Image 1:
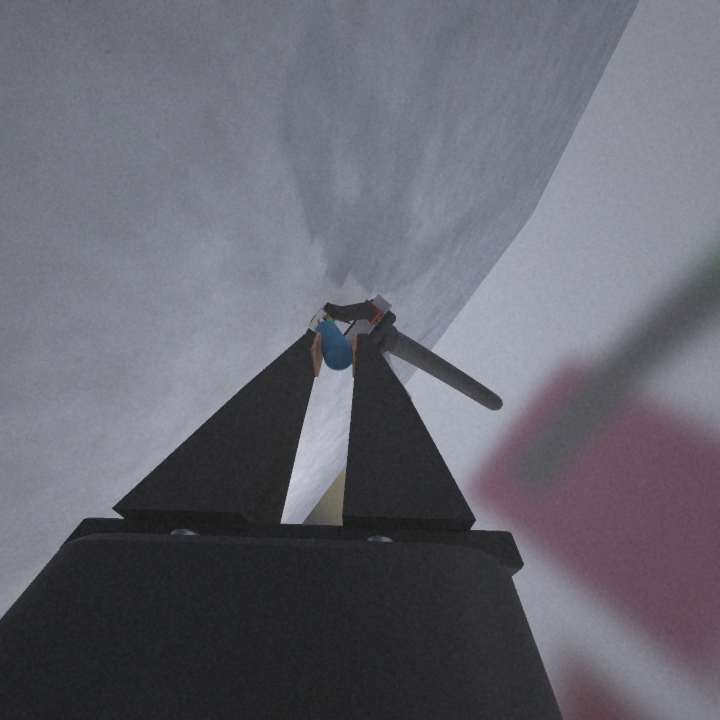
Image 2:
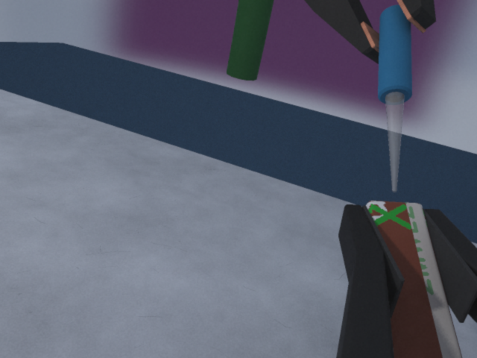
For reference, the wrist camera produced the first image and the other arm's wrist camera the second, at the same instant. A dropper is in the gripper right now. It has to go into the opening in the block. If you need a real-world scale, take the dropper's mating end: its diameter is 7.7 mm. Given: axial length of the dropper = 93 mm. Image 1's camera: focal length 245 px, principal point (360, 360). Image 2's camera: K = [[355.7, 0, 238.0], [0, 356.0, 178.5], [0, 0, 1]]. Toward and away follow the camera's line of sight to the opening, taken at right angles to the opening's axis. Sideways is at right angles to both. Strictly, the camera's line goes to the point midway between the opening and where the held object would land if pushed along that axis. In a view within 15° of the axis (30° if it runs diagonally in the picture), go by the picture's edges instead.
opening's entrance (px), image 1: (322, 322)
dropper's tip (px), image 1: (320, 317)
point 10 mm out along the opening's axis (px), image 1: (320, 324)
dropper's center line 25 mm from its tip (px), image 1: (323, 324)
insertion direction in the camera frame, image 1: [-0.02, -0.33, 0.94]
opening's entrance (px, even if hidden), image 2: (390, 213)
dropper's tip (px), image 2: (394, 191)
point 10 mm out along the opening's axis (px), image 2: (385, 189)
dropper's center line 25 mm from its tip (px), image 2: (394, 136)
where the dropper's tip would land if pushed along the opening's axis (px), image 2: (400, 218)
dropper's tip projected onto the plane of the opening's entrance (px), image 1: (322, 314)

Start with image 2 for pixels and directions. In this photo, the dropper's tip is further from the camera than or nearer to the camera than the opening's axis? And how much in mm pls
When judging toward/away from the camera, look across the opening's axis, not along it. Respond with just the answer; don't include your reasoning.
further, 5.6 mm

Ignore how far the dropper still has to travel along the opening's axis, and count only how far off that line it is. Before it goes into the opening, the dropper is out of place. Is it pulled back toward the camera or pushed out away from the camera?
Pushed out

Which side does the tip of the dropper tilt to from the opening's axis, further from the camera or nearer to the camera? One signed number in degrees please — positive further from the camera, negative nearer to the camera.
7.4

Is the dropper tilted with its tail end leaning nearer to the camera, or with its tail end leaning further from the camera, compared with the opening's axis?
nearer

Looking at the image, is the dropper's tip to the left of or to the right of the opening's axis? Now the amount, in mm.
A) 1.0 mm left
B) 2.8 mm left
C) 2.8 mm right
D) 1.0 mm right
C

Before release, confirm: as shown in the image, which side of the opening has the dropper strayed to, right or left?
Right

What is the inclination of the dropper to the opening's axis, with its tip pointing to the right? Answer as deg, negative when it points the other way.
-10.8

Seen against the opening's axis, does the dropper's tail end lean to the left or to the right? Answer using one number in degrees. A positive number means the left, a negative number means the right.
-10.8
